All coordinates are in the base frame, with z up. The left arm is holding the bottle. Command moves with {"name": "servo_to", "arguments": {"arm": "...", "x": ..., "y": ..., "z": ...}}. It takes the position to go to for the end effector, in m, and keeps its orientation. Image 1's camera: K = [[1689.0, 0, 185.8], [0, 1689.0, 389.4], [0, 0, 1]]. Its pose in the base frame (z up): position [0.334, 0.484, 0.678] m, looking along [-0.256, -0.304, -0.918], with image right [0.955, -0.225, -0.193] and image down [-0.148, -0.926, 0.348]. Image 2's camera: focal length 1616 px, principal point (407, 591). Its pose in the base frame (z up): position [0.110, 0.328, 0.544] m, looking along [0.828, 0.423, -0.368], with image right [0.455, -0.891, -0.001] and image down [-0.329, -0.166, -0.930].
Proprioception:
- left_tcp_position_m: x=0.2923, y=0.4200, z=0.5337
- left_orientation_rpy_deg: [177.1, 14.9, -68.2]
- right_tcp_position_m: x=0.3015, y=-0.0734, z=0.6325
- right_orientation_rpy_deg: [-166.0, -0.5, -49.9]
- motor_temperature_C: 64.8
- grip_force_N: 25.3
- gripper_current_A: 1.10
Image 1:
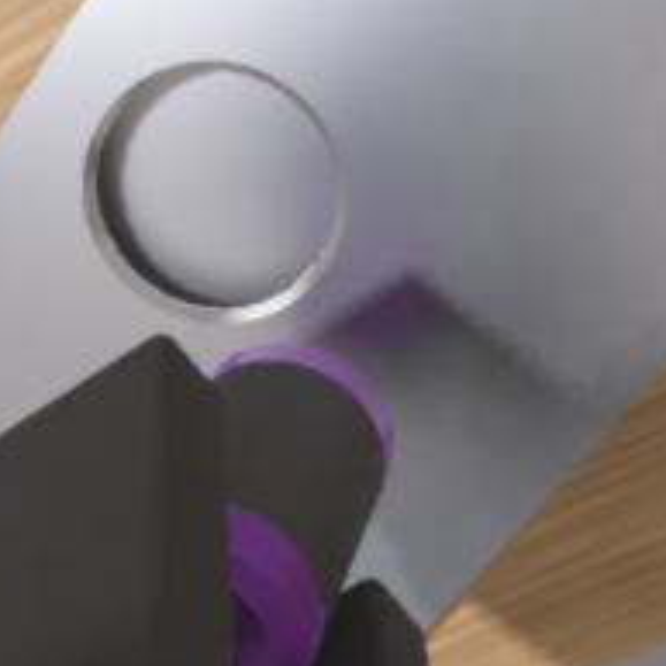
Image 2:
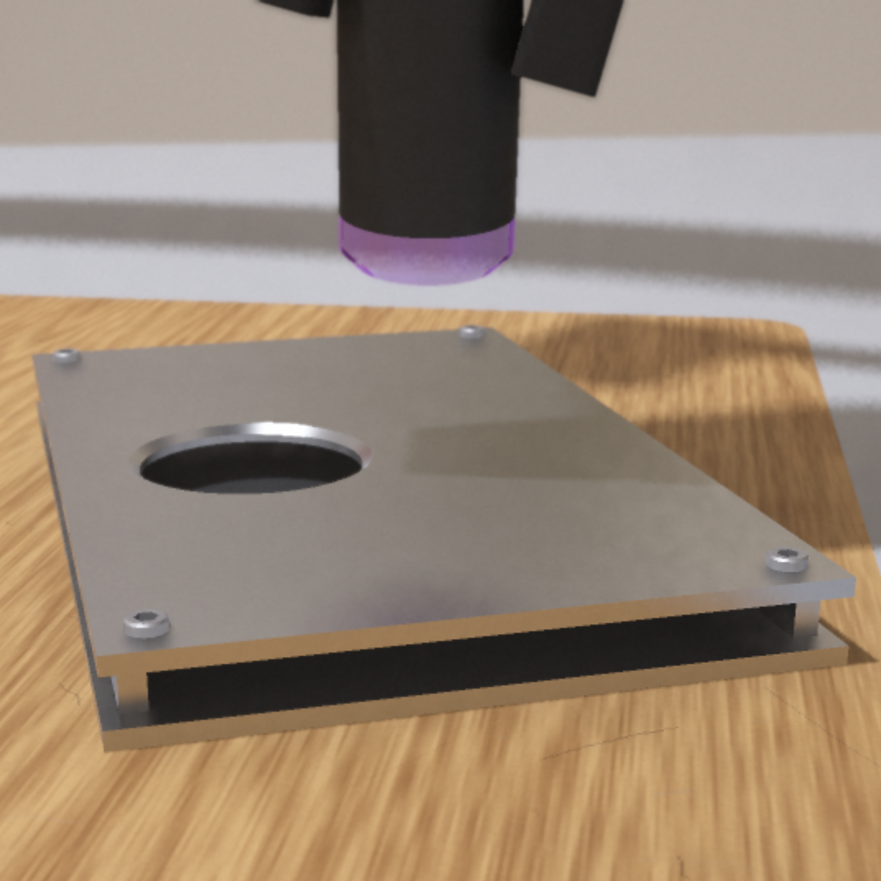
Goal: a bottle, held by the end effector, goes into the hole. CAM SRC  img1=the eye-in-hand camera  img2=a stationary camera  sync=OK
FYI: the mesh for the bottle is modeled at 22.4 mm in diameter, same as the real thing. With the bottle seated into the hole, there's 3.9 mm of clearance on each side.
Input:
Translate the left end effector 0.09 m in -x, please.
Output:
{"name": "servo_to", "arguments": {"arm": "left", "x": 0.2023, "y": 0.4200, "z": 0.5337}}
